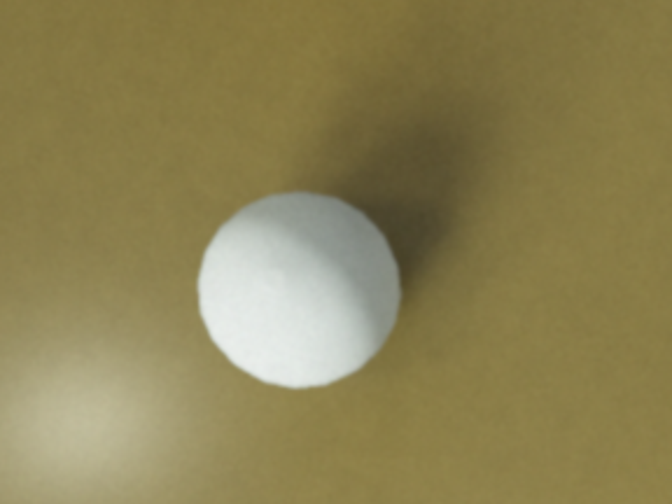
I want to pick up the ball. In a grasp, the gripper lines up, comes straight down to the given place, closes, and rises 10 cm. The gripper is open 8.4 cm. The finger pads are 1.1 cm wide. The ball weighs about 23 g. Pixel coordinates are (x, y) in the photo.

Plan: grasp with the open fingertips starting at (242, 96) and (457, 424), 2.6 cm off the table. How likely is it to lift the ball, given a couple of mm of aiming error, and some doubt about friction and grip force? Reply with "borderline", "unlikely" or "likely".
borderline
